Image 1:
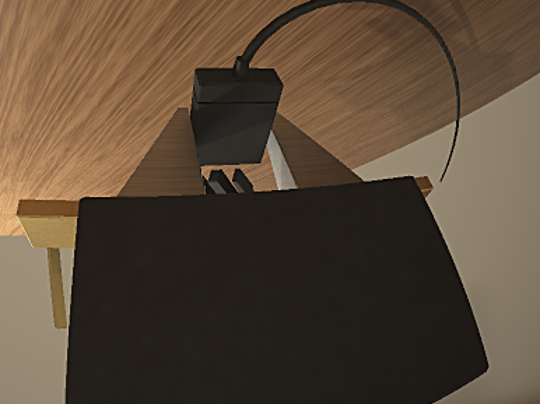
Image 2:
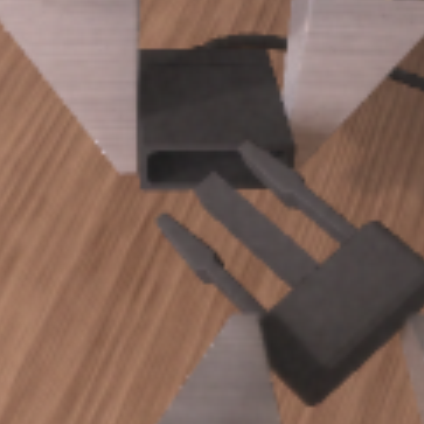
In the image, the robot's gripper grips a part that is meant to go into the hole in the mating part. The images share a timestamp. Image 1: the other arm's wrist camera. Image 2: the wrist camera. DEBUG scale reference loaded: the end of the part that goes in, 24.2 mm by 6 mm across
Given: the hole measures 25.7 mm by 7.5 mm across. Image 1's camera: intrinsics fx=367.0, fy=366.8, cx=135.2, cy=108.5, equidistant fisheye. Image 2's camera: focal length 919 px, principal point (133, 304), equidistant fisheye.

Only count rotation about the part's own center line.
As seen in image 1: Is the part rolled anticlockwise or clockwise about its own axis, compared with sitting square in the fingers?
Clockwise

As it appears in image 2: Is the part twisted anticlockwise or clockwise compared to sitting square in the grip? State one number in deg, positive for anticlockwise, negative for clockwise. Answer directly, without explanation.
+27

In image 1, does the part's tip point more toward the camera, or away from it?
Toward

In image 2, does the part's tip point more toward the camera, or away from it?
Away
